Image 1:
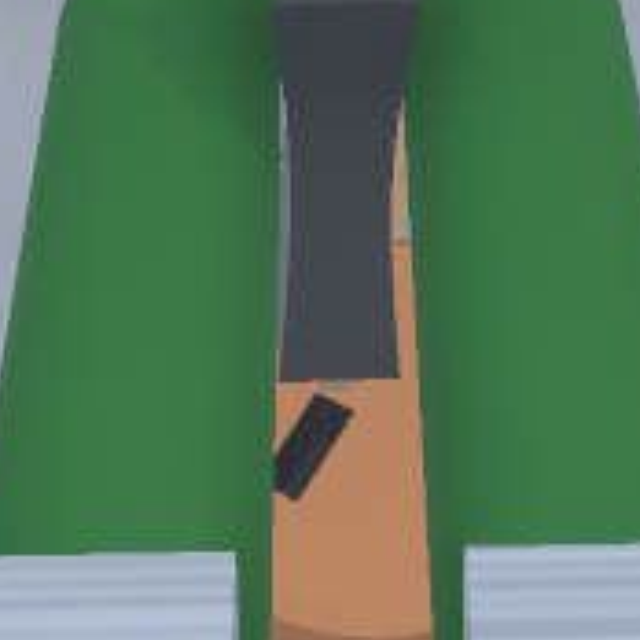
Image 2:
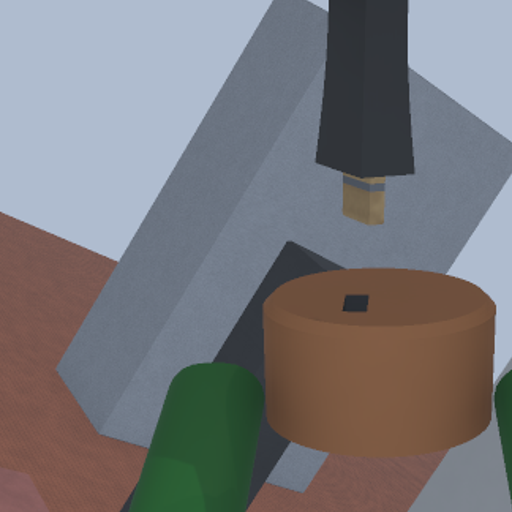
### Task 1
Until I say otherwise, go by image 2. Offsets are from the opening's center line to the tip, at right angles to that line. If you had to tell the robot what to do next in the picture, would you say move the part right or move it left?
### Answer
I'd say move it left.
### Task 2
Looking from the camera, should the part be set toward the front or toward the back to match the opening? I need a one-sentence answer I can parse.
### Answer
It should be set toward the front.
